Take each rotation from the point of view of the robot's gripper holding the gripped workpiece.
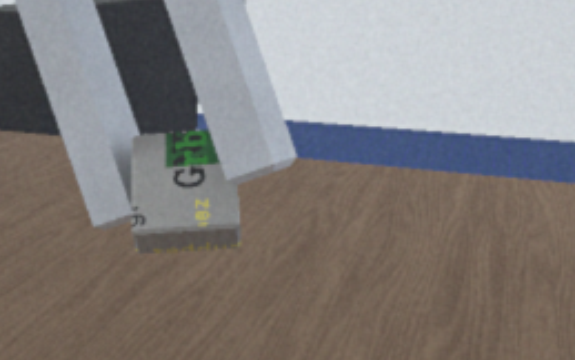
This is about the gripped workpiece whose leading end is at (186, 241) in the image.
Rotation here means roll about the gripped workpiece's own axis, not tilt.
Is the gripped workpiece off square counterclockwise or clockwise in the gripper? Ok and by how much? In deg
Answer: 26° counterclockwise
